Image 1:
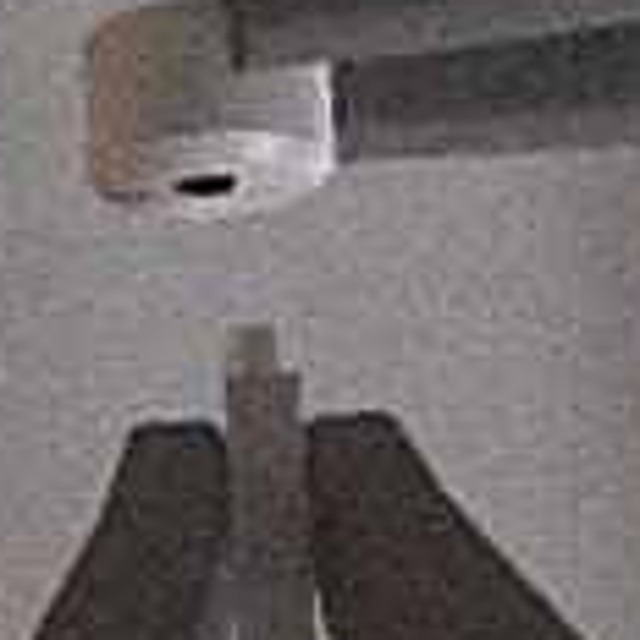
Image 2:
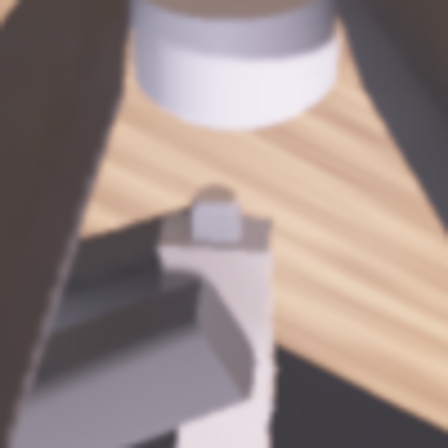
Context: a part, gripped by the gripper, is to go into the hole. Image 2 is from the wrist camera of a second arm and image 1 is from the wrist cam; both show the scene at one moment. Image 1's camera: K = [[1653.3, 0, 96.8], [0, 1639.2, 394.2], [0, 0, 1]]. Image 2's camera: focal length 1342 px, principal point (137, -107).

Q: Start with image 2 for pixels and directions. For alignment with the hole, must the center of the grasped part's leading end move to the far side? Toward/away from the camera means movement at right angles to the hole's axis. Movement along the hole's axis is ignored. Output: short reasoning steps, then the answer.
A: Image 2: tip at (215, 196), hole at (219, 79)
Image 1: tip at (256, 330), hole at (210, 185)
Let g be the gap along the axis, d the offset away from image 2's camera, and s the offset to the right in image 2
s ≈ -1.0 mm
In image 2 it looks 15.0 mm out along the axis: 0.85 g - 0.53 d = 15.0
In image 1 it looks 3.7 mm across the axis (right is positive): -0.99 d - 0.14 s = 3.7
Solving: g = 15.4 mm, d = -3.6 mm
So: yes
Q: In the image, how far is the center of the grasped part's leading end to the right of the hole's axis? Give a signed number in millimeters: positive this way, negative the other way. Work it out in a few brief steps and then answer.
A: Tip at (215, 196), hole at (219, 79)
Gap along the axis ≈ 15.4 mm
Pushed straight in, it lands at (211, 95)
Its miss has a component of 8.0 px left
Scale that way ≈ 7.93 px/mm
Offset = 8.0 / 7.93 = 1.0 mm
So: -1.0
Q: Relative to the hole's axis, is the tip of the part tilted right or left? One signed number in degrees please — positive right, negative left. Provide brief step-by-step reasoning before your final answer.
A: Tip at (215, 196)
30 mm back along its center line: (220, 373)
If it were straight, that would be at (221, 373)
The difference has a component of 0.5 px left
At about 7.21 px/mm, that's 0.5 / 7.21 = 0.1 mm
Its back end leans asin(0.1 / 30) = 0° that way
So: 0
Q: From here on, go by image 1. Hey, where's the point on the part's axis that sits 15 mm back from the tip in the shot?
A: (265, 478)
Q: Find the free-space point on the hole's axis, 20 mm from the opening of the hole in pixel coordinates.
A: (221, 378)
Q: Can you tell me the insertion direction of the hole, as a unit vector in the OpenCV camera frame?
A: [-0.04, -0.99, 0.15]
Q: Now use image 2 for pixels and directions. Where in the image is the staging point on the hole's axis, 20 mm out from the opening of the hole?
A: (223, 207)
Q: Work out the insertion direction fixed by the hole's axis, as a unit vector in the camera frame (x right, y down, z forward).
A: [-0.05, -0.91, -0.41]
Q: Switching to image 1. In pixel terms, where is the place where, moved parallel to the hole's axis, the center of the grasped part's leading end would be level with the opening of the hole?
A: (247, 182)
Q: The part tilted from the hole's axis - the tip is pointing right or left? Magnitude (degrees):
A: 0°
